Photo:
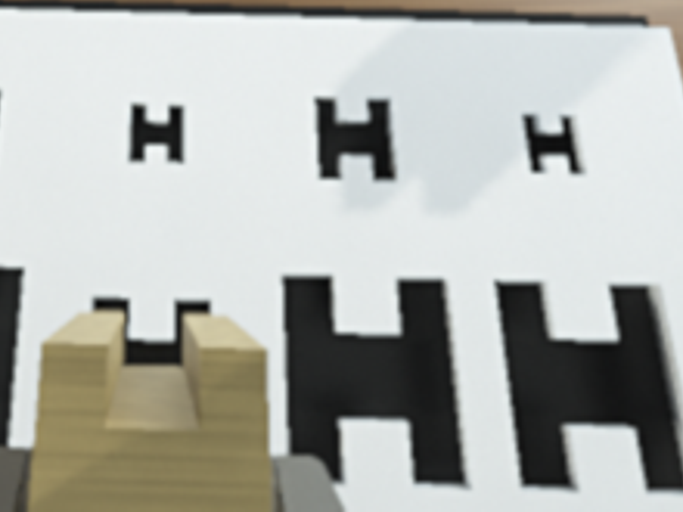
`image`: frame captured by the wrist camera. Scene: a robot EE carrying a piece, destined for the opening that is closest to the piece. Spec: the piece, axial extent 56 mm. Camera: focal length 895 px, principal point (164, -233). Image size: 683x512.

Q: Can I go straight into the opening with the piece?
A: Yes. It's lined up and straight, so slide it straight in.
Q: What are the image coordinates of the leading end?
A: (151, 403)
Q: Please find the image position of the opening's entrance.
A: (150, 370)
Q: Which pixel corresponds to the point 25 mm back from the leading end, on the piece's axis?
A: (151, 432)
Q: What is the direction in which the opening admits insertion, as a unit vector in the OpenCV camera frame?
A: [-0.01, 0.48, 0.88]
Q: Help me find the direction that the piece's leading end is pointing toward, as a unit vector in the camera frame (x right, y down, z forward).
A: [-0.01, 0.48, 0.88]
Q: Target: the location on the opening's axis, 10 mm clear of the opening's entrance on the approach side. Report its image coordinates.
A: (150, 376)
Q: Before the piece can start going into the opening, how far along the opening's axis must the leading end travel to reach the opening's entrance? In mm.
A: Hard to tell when looking along the axis: roughly 31 to 53 mm. A look from the side would help.
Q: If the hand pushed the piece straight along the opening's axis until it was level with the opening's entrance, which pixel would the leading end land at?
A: (152, 370)
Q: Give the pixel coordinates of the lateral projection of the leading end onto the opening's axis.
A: (149, 403)
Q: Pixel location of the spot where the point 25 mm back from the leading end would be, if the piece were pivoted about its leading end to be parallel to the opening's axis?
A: (150, 433)
